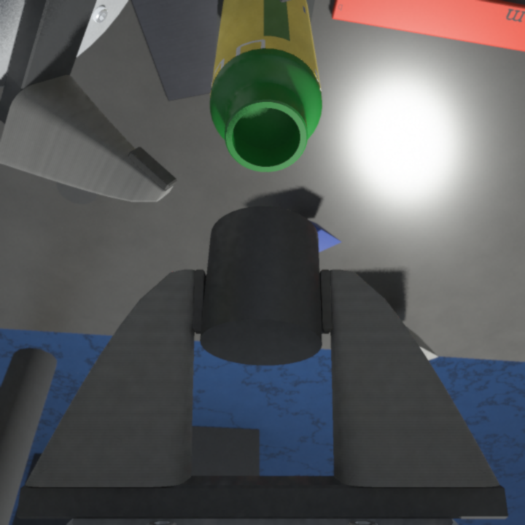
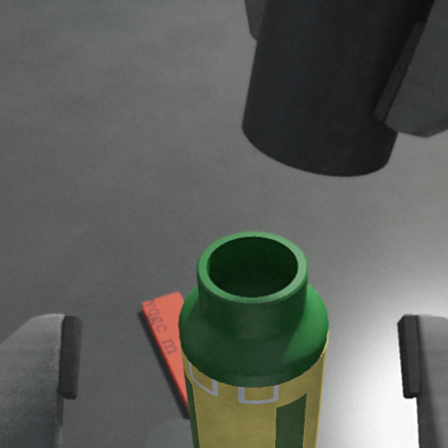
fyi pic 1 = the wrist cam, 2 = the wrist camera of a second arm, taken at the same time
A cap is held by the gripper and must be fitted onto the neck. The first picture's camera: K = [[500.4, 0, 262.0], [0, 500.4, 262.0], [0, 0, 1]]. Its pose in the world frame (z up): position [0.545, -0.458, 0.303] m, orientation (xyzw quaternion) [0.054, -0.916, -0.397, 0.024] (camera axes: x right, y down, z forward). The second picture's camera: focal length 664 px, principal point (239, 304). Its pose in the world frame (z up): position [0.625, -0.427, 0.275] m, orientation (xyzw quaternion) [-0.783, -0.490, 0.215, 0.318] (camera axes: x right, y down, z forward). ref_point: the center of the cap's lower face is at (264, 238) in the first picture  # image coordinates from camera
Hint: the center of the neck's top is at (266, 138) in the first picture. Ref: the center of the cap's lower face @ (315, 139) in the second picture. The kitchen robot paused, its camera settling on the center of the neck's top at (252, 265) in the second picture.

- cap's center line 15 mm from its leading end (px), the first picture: (262, 290)
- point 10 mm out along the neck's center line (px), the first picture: (266, 160)
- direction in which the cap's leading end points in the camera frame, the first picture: [0.03, -0.86, 0.52]
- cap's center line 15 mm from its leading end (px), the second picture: (337, 56)
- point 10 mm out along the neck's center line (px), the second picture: (251, 225)
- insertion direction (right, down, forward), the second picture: [0.02, 0.71, 0.71]
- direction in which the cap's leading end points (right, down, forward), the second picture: [-0.17, 0.76, 0.63]
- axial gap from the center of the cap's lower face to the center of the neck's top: 24.0 mm
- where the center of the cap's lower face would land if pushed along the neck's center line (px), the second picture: (309, 242)
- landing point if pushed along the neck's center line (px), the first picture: (264, 180)
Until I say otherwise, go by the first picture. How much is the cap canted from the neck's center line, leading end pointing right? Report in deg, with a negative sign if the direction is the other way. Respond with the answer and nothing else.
1.8
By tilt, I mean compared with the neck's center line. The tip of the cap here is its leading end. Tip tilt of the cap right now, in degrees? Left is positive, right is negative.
-1.8°
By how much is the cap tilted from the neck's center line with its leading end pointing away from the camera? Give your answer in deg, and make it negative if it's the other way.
-12.0
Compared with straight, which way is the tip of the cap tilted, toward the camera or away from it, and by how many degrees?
Toward the camera, 12.0°
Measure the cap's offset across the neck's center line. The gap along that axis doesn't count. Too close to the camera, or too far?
Too far.
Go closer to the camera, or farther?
Closer.
